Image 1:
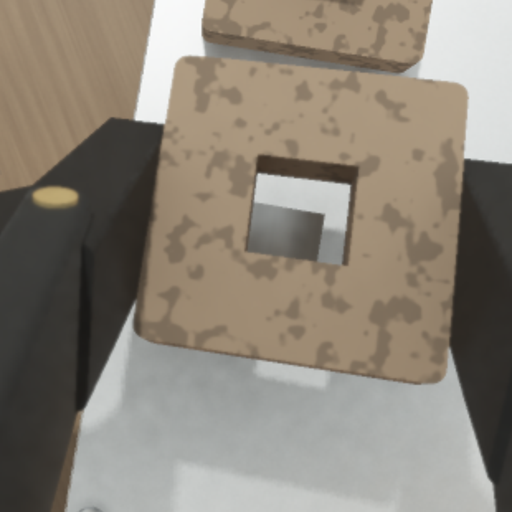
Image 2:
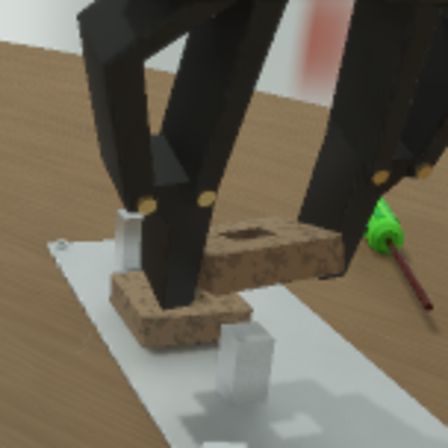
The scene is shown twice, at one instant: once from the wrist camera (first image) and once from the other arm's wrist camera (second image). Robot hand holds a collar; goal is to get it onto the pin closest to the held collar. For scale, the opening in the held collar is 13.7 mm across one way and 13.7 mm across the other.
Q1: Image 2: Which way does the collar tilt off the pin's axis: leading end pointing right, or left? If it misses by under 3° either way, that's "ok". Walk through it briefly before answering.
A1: Leading end at (249, 270)
10 mm back along its center line: (247, 236)
If it were straight, that would be at (253, 237)
The difference has a component of 6.3 px left
At about 3.48 px/mm, that's 6.3 / 3.48 = 1.8 mm
Its back end leans asin(1.8 / 10) = 10° that way, so its leading end points right
So: Right
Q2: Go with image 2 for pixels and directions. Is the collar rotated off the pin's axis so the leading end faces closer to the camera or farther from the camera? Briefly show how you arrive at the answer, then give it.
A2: If it were straight, the collar would be seen about 69° from end-on
It's seen about 76° from end-on
Its back end leans 76 - 69 = 7° farther from the camera, so its leading end points closer to the camera
So: Closer
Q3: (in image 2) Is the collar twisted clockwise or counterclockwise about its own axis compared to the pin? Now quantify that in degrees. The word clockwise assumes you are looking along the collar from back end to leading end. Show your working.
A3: Across its leading end, its midline runs from (185, 281) to (309, 259)
Matched to the pin, that would run from (184, 281) to (310, 260)
So it's rolled about 2° counterclockwise
So: Counterclockwise, 2°
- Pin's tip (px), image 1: (283, 243)
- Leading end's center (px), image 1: (298, 224)
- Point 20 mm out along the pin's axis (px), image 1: (297, 248)
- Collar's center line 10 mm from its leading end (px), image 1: (301, 209)
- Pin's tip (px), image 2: (248, 331)
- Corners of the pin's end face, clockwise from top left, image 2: (221, 324), (258, 321), (275, 338), (237, 342)
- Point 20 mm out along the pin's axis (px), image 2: (256, 268)
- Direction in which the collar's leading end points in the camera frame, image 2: [0.02, 0.95, 0.32]
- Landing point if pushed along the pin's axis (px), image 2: (242, 326)
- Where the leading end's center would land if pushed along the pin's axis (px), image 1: (284, 222)
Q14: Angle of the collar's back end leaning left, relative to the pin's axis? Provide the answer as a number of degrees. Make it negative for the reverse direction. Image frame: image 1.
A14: 4
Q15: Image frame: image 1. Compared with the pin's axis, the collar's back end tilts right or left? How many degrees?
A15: Left, 4°
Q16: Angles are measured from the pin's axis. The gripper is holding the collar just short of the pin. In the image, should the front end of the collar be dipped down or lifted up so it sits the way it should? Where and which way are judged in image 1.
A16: up
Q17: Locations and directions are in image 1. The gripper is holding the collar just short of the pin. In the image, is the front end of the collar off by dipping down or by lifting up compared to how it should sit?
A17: down
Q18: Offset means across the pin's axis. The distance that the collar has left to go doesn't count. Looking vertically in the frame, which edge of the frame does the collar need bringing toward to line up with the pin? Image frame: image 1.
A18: The bottom edge
